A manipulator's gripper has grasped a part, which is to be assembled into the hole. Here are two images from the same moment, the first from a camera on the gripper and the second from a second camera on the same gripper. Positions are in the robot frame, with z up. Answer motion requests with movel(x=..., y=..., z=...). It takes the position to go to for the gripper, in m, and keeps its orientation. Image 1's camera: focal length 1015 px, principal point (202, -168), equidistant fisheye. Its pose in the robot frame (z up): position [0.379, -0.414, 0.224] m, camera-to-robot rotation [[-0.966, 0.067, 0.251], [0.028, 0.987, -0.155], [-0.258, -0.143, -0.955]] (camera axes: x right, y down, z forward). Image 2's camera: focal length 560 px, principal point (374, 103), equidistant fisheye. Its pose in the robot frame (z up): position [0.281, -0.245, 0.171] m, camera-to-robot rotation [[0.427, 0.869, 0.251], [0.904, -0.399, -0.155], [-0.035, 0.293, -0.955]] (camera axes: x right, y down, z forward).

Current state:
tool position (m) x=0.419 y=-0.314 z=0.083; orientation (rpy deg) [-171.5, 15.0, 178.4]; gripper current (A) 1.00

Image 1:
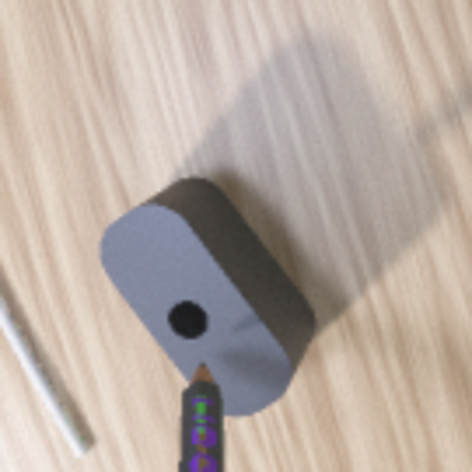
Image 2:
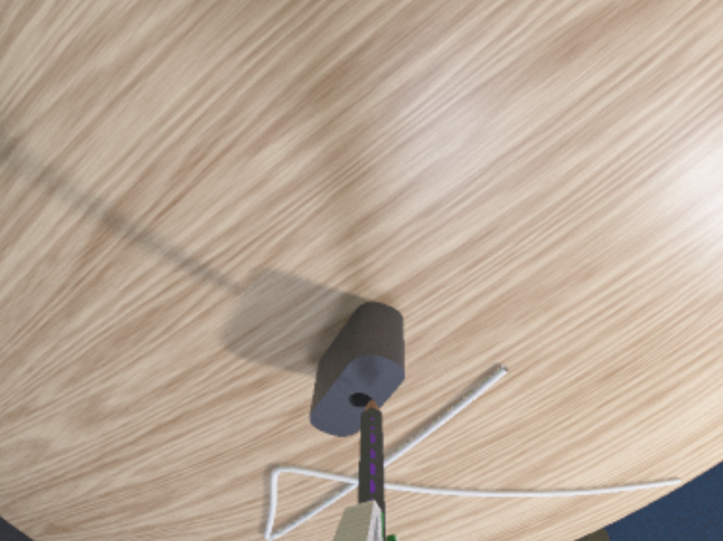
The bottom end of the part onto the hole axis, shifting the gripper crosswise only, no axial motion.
movel(x=0.424, y=-0.322, z=0.083)
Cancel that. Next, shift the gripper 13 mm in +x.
movel(x=0.432, y=-0.314, z=0.083)
